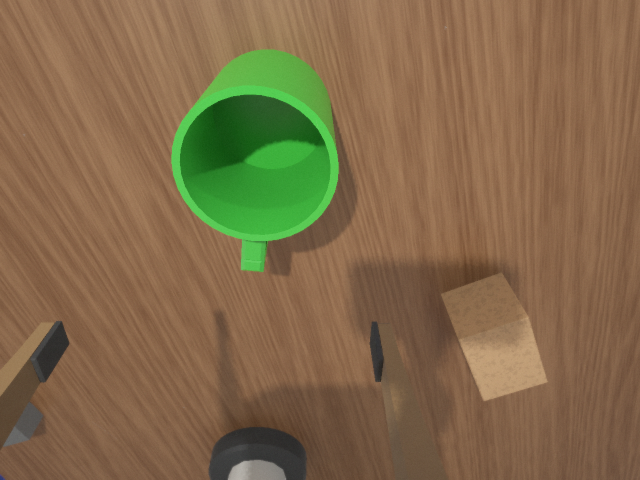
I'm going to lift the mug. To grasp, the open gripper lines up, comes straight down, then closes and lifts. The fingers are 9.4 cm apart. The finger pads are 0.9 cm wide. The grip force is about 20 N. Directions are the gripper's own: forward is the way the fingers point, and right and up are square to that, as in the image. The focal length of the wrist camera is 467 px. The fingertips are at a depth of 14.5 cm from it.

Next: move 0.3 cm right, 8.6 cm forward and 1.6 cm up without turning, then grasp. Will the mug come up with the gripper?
Yes

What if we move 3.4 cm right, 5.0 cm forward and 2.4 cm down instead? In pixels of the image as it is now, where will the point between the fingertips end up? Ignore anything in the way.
(322, 294)

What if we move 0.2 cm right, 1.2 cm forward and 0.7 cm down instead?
(234, 322)

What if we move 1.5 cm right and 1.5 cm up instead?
(266, 294)
